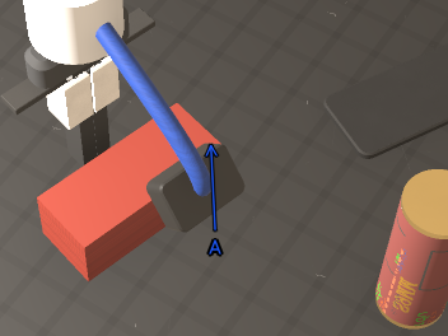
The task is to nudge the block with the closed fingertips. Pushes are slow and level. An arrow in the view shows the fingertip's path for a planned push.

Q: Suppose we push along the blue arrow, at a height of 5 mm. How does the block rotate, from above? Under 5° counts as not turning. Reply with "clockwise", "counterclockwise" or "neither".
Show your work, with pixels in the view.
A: The push goes from (215, 230) to (210, 145).
In the view, it goes mostly up.
The center of mass is at (133, 190). Projected to the push's height, it's at (134, 205).
The push's line passes right of the center of mass.
Pushing up, right of the center of mass, turns it counterclockwise.
Answer: counterclockwise
